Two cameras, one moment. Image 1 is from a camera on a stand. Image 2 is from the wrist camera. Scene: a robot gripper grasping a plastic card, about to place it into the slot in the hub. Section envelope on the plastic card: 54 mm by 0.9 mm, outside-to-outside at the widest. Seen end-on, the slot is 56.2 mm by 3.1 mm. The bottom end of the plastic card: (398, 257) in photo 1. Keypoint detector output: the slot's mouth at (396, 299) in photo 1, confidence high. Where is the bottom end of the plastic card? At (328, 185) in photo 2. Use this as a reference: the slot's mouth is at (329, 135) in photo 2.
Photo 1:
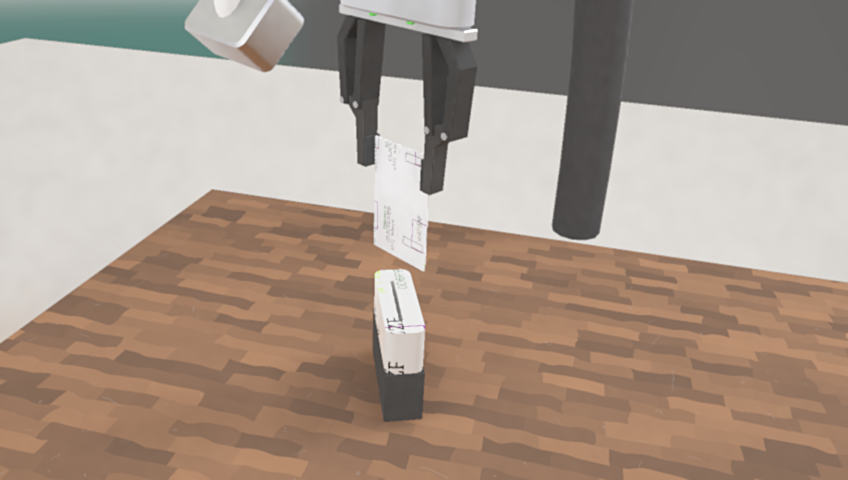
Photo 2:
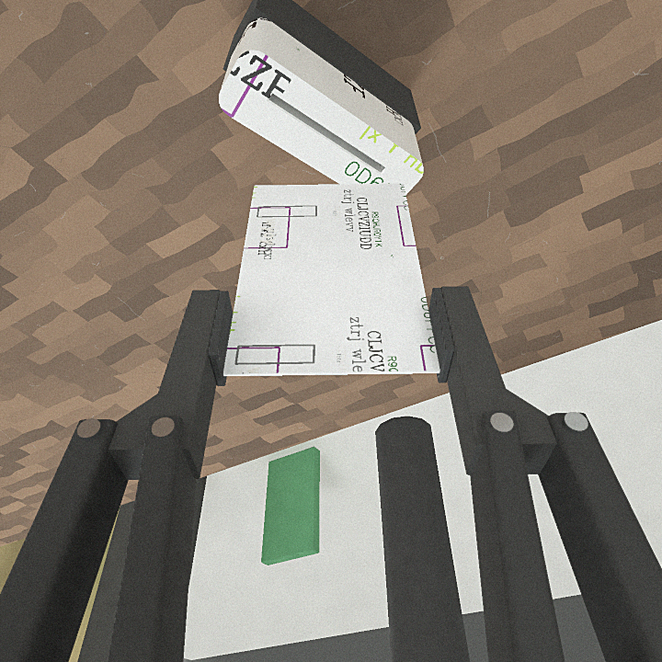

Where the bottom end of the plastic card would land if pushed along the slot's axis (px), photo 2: (328, 137)
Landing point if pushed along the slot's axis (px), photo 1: (397, 299)
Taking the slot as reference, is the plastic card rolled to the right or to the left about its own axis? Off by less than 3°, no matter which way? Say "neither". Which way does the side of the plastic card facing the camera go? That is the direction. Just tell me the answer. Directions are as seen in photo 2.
Left
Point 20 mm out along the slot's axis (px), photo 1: (396, 276)
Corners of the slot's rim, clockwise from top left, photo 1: (389, 280), (393, 280), (403, 319), (398, 319)
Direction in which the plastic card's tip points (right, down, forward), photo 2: [-0.01, -0.72, 0.69]
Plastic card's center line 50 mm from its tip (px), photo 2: (330, 277)
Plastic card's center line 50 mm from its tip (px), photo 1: (400, 194)
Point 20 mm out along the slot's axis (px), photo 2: (330, 161)
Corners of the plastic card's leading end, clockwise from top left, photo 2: (258, 185), (399, 183), (399, 185), (258, 187)
